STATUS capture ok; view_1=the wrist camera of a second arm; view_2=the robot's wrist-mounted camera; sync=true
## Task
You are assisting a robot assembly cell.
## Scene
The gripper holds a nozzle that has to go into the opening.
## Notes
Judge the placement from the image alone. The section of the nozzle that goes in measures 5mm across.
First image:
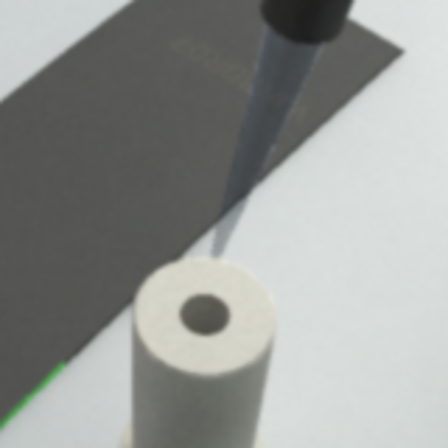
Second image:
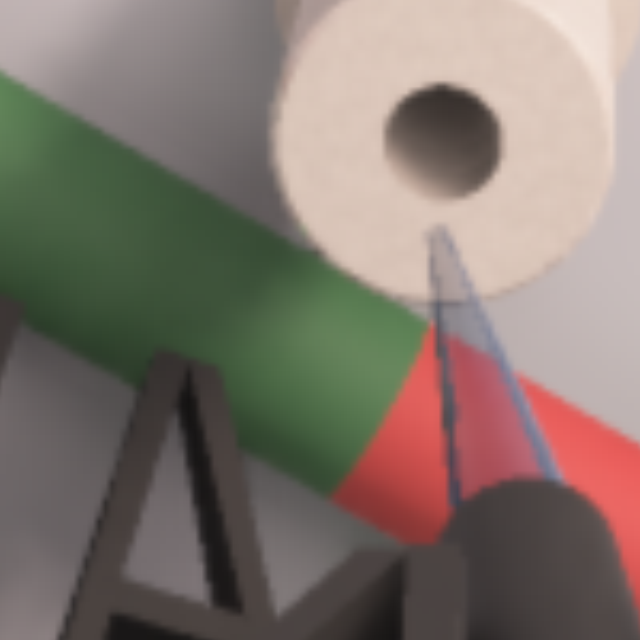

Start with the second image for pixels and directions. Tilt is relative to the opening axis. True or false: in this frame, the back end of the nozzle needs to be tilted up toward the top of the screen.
True
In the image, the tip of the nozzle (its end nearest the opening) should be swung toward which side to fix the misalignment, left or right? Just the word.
right
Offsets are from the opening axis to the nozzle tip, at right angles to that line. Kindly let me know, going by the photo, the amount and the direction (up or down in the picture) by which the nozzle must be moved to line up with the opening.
Up, 1.0 mm
